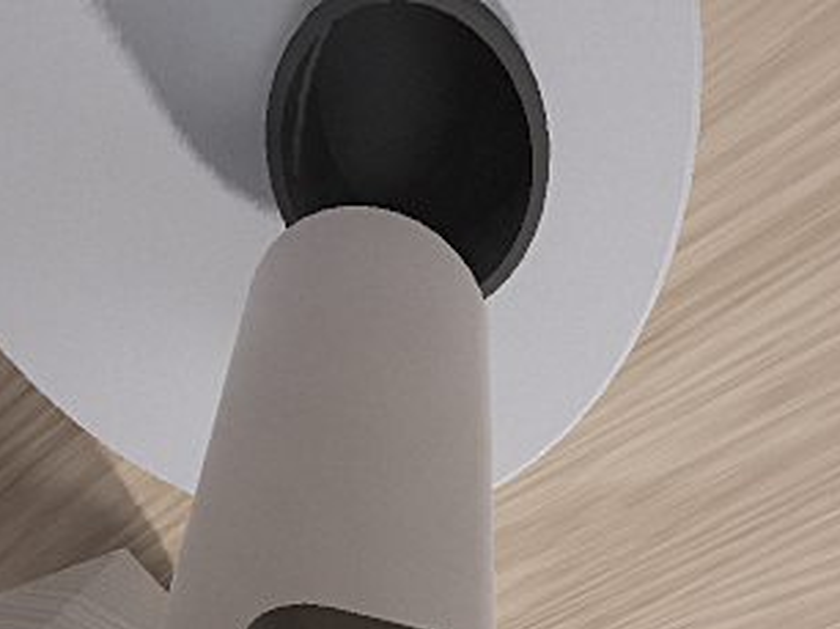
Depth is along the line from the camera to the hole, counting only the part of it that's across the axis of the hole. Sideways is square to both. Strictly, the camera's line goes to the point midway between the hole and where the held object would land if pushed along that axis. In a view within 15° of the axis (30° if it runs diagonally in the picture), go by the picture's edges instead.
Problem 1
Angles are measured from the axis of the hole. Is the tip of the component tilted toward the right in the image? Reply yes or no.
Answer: no
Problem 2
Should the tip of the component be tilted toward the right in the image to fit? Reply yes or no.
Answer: yes
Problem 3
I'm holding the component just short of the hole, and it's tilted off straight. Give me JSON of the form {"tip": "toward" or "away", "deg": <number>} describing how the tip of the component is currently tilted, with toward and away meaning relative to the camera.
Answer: {"tip": "toward", "deg": 4}
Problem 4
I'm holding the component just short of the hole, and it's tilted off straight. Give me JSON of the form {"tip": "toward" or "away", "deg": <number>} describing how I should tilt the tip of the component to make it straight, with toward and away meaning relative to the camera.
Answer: {"tip": "away", "deg": 4}
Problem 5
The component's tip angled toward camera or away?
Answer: toward
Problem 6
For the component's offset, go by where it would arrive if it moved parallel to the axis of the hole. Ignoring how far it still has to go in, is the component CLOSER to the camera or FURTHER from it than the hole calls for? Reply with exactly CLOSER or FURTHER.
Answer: FURTHER
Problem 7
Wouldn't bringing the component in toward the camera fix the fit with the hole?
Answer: Yes
